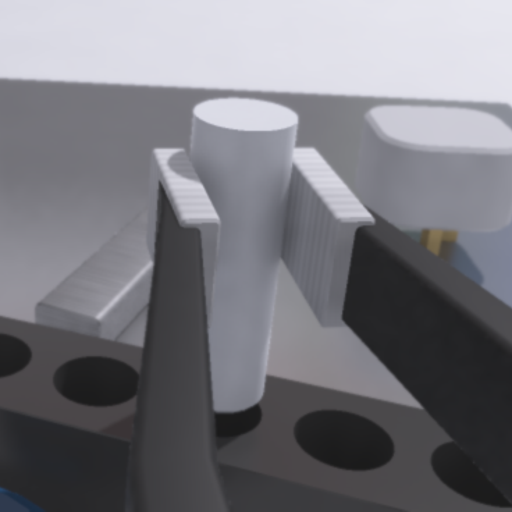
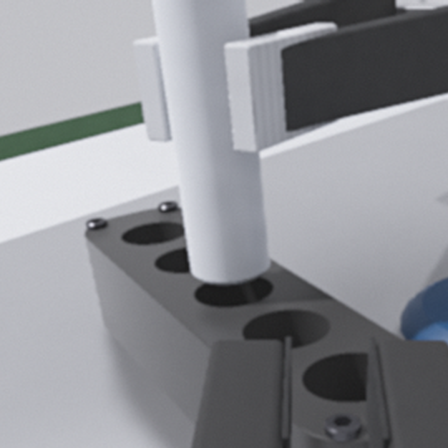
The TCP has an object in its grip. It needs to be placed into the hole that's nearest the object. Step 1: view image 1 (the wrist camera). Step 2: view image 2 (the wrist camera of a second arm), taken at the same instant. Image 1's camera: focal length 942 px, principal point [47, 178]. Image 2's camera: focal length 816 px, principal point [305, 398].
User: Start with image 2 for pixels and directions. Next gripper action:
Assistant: It's lined up and straight, so push it straight in.
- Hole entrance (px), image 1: [214, 408]
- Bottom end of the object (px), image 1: [216, 387]
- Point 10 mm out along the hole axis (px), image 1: [218, 366]
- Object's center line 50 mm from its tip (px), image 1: [240, 156]
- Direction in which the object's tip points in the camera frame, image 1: [-0.02, 0.92, 0.38]
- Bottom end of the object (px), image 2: [231, 270]
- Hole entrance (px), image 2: [233, 290]
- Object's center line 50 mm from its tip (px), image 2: [203, 38]
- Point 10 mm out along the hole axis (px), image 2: [228, 250]
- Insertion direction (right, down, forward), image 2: [0.07, 0.85, 0.52]
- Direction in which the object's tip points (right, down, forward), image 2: [0.07, 0.86, 0.51]
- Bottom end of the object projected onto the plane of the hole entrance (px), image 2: [234, 290]
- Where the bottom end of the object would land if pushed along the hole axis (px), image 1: [214, 408]

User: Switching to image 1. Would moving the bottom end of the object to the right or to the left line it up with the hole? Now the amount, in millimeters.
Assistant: 0 mm
